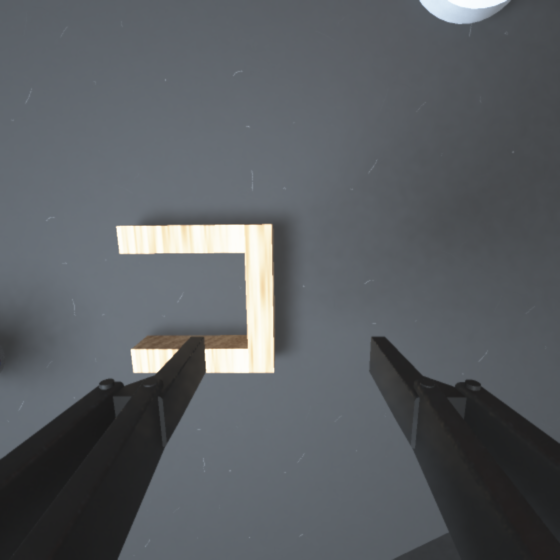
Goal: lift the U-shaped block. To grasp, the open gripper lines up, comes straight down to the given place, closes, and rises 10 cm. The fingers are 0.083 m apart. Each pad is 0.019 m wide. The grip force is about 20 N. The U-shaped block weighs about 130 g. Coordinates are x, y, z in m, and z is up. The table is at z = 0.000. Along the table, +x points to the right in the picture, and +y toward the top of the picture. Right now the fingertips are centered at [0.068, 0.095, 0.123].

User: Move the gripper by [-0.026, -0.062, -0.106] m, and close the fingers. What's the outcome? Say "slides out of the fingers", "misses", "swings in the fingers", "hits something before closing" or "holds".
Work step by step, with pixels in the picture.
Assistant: Open fingertips: [211, 366] and [304, 366]
Their height above the table: 0.017 m
Way in: a finger hits the U-shaped block at [206, 363].
Answer: hits something before closing

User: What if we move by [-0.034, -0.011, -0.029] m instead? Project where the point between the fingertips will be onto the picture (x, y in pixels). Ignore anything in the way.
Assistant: [230, 349]

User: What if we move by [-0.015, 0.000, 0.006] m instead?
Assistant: [256, 359]

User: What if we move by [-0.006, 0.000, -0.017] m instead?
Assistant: [276, 340]

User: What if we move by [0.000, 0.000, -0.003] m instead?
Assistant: [287, 351]

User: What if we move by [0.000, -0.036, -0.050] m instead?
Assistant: [286, 371]

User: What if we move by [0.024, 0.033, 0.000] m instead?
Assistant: [336, 290]

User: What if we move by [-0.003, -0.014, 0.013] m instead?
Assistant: [281, 393]

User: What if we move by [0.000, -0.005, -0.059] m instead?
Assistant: [286, 324]
